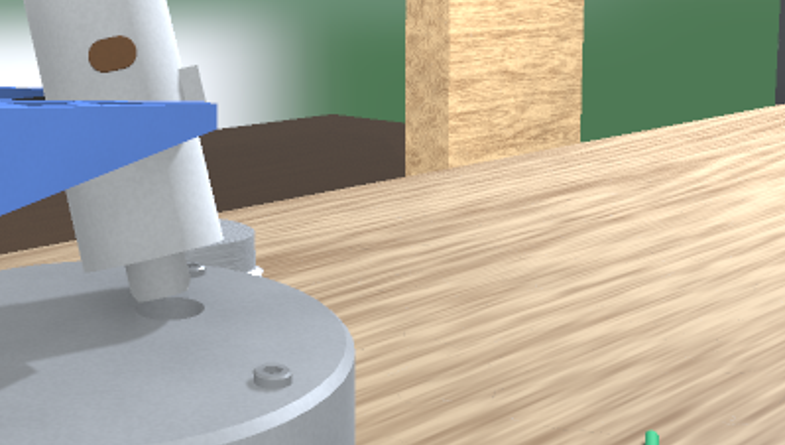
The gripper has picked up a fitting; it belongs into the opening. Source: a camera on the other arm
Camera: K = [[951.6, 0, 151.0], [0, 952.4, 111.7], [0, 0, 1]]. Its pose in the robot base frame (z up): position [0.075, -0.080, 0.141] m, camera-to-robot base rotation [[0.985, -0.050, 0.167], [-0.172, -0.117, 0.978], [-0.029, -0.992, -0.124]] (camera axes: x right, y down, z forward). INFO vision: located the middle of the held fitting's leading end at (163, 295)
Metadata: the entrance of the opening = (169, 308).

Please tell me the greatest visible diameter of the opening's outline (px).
65 px
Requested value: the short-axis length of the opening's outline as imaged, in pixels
21 px
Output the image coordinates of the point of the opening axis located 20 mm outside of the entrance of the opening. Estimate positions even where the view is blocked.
(166, 200)
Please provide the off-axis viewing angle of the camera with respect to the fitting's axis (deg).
86 degrees
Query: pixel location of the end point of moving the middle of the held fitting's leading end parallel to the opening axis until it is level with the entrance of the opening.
(163, 304)
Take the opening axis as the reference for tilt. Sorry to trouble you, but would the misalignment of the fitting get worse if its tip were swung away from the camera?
No
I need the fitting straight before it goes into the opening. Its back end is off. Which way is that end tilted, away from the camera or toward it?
Away from the camera.
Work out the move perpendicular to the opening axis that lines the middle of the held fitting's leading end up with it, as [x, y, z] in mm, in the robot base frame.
[0.7, -2.6, 0.0]
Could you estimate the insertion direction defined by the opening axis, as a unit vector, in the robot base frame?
[0.00, 0.00, -1.00]
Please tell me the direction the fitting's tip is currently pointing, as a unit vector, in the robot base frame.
[0.16, -0.26, -0.95]
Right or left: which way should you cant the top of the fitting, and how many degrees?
Right, 12 degrees
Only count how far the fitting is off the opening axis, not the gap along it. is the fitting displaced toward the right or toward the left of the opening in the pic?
toward the left
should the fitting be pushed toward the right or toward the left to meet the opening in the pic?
toward the right
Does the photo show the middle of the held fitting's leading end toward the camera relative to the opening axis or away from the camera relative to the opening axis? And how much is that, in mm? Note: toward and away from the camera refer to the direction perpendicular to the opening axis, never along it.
away, 2 mm
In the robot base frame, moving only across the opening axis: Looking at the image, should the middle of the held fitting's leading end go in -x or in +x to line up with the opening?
+x
